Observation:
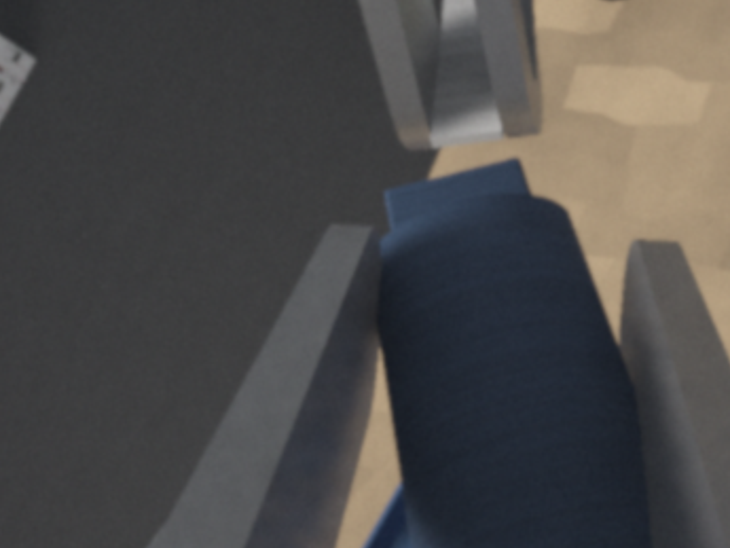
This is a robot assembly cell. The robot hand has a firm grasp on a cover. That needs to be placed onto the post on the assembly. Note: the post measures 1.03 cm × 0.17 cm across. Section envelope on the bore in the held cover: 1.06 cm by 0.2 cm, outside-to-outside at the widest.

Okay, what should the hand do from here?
Swing the cover's tail end 12.1° left and 5.9° away from the camera, pivoting on its leading end. Turn it 2.0° counterclockwise, as seen from its tail end. Shift the cover 0.7 mm right and 1.4 mm away from the camera. Then guide it straight on.
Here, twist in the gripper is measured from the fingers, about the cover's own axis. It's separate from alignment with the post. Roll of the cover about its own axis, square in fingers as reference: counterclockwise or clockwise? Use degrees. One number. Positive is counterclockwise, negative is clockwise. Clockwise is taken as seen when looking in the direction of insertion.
11.1
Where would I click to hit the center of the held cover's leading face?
(458, 199)
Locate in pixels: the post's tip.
(466, 139)
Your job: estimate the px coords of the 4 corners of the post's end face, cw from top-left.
(430, 139), (500, 130), (503, 139), (433, 148)
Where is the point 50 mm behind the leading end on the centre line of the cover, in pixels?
(542, 519)
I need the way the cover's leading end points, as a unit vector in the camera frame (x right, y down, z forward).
[-0.20, -0.64, 0.74]
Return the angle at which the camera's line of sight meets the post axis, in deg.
42.9°
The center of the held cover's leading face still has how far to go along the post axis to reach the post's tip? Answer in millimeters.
13.3 mm
